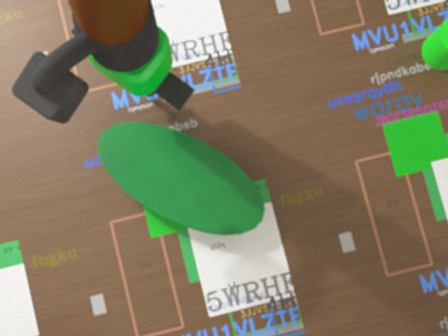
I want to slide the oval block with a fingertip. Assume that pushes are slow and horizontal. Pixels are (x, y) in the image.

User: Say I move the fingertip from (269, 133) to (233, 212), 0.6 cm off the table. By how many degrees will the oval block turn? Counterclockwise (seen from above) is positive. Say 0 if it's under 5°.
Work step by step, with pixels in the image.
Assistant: In the image, it goes mostly down.
The center of mass is at (181, 179).
The push's line passes right of the center of mass.
Pushing down, right of the center of mass, turns it clockwise.
Answer: -22
